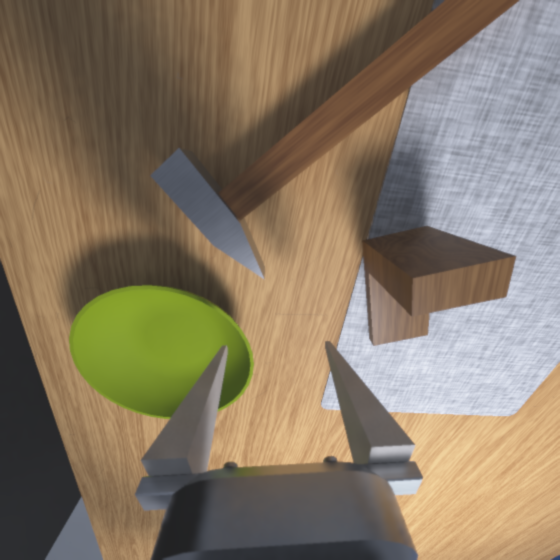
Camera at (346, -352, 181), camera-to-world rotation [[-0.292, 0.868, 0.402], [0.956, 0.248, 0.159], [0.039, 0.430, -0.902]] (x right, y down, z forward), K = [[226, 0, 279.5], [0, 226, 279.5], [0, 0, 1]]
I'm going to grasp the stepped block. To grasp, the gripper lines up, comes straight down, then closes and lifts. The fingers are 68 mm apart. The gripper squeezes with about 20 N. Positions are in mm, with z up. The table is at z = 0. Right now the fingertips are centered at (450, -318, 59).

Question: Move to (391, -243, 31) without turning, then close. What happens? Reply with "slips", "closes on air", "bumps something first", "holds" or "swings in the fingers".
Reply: bumps something first
